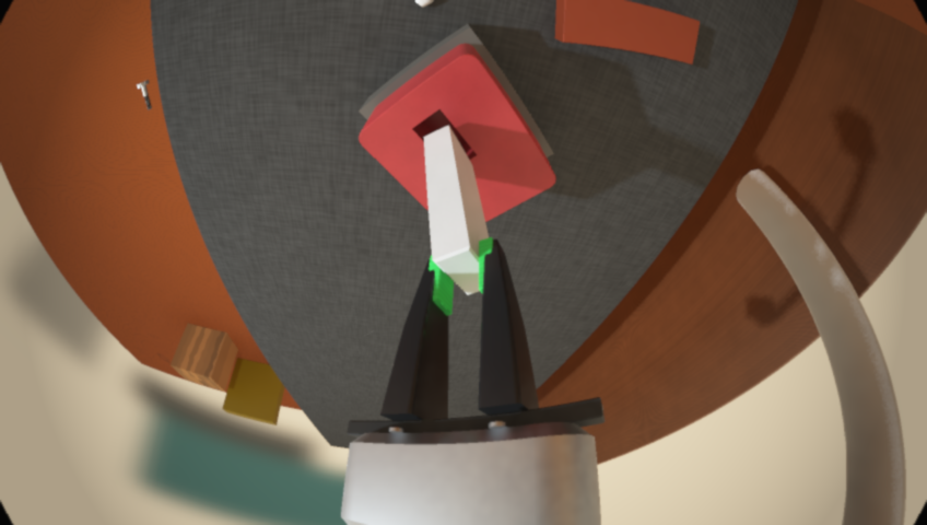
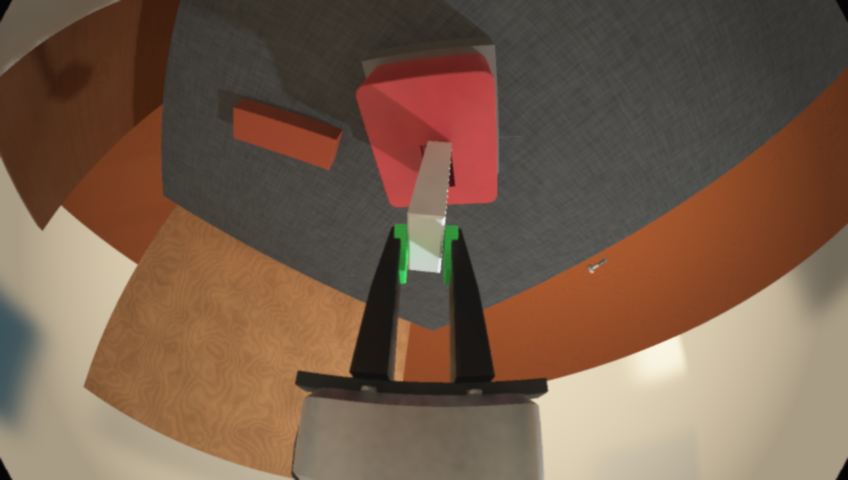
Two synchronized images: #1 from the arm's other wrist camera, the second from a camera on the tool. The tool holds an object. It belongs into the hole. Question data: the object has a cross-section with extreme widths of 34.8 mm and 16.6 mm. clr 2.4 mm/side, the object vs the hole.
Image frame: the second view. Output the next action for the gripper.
Tilt the object's rear end 10° farther from the camera, pivoting on its leading end. Roll it 10° counterclockwise, as seen from its rear end. Shift the object 5.1 mm farther from the camera. Then slide it straight in.
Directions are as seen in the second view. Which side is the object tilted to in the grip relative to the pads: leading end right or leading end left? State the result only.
right
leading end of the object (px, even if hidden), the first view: (448, 150)
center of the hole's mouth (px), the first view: (445, 141)
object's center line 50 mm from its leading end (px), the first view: (457, 206)
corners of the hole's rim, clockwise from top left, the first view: (411, 128), (439, 108), (477, 155), (450, 172)
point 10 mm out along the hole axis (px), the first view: (445, 148)
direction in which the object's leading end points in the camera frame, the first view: [-0.12, -0.81, 0.57]
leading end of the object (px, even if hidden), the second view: (438, 163)
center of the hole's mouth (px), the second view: (438, 166)
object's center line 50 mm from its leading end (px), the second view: (432, 199)
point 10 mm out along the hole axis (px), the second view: (437, 174)
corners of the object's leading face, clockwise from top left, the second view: (429, 141), (450, 143), (447, 184), (427, 182)
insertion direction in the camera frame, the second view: [0.10, -0.76, 0.65]
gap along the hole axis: 3.1 mm
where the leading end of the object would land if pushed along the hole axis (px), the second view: (438, 161)
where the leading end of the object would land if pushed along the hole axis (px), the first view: (449, 148)
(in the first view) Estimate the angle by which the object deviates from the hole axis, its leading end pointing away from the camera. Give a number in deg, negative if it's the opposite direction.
-8
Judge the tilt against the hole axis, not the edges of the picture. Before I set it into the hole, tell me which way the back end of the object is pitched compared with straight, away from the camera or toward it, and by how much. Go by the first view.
Away from the camera by 8°
